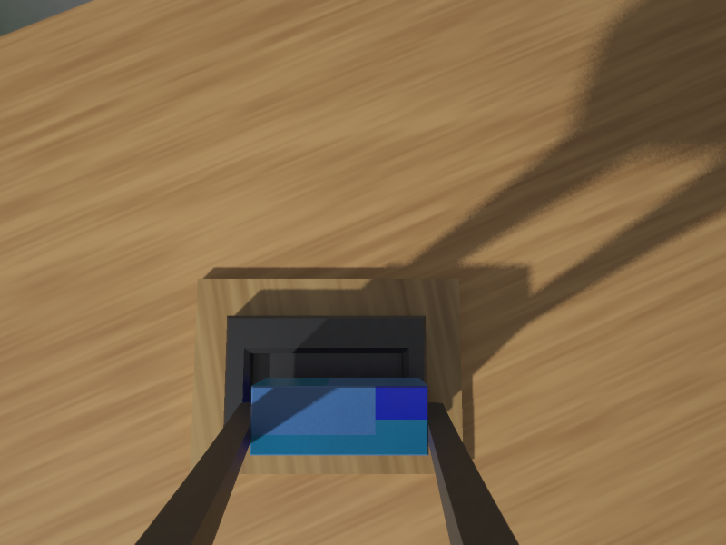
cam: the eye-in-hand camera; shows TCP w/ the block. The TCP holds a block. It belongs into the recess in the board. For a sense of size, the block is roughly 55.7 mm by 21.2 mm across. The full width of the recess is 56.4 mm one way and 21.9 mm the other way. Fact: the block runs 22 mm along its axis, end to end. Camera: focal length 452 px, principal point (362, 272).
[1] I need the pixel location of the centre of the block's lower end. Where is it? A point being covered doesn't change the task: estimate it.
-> (342, 407)
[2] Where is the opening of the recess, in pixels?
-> (326, 384)
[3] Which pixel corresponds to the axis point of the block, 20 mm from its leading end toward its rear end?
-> (339, 419)
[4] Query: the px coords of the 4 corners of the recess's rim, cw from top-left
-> (249, 353), (403, 353), (404, 415), (247, 415)
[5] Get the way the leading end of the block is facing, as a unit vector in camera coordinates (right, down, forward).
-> [0.00, 0.11, 0.99]
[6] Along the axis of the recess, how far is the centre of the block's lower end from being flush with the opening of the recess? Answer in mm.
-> Hard to tell when looking along the axis: about 0 to 4 mm. A side view would settle it.
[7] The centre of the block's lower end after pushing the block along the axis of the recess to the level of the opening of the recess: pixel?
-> (342, 407)
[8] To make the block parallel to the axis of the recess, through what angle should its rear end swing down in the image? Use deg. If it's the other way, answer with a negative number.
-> 0
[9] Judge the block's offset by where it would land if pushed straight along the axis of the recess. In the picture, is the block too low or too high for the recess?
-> It's too low in the picture.
